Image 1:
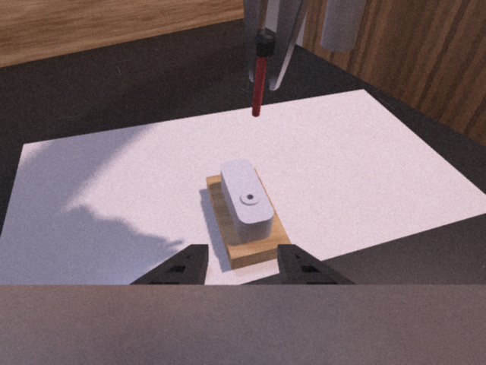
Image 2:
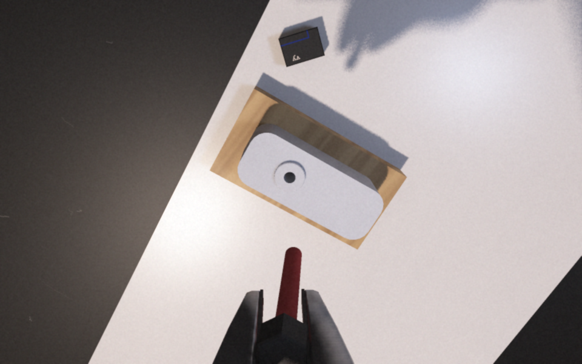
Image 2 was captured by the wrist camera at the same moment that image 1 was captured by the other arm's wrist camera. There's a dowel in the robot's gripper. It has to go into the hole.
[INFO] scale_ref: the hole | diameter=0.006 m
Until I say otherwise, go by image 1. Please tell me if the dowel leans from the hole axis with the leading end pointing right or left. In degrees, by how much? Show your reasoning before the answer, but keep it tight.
Leading end at (255, 115)
50 mm back along its center line: (264, 42)
If it were straight, that would be at (259, 40)
The difference has a component of 4.8 px right
At about 1.76 px/mm, that's 4.8 / 1.76 = 2.7 mm
Its tail end leans asin(2.7 / 50) = 3° that way, so its leading end points left
Answer: 3° left
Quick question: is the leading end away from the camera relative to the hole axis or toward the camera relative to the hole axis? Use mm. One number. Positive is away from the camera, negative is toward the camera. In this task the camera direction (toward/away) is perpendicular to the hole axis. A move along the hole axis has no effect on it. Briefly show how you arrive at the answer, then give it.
Image 1: leading end at (255, 115), hole at (250, 196)
Image 2: leading end at (293, 253), hole at (289, 177)
Let g be the gap along the axis, d the offset away from image 1's camera, and s the offset to the right in image 1
s ≈ 1.4 mm
In image 1 it looks 55.5 mm out along the axis: 0.68 g + 0.73 d = 55.5
In image 2 it looks 0.1 mm across the axis (right is positive): 0.61 d - 0.79 s = 0.1
Solving: g = 79.5 mm, d = 2.0 mm
Answer: 2.0
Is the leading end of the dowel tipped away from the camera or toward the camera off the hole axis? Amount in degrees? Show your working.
If it were straight, the dowel would be seen about 57° from end-on
It's seen about 54° from end-on
Its tail end leans 57 - 54 = 3° toward the camera, so its leading end points away from the camera
Answer: 3° away
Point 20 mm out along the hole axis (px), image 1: (250, 180)
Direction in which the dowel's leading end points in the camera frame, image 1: [-0.07, 0.67, 0.74]
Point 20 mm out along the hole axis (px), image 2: (290, 190)
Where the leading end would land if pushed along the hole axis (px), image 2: (290, 182)
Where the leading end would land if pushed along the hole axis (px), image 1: (251, 195)
